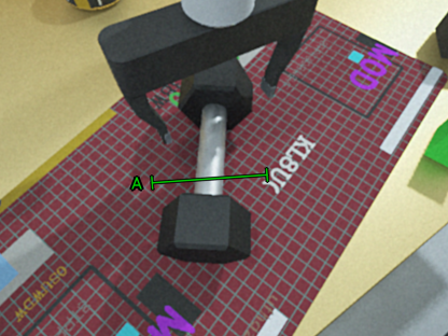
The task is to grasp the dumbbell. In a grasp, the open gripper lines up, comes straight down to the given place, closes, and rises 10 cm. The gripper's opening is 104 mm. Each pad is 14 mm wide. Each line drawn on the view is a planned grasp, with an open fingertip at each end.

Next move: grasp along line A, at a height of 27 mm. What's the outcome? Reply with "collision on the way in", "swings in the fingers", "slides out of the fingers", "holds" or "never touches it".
swings in the fingers
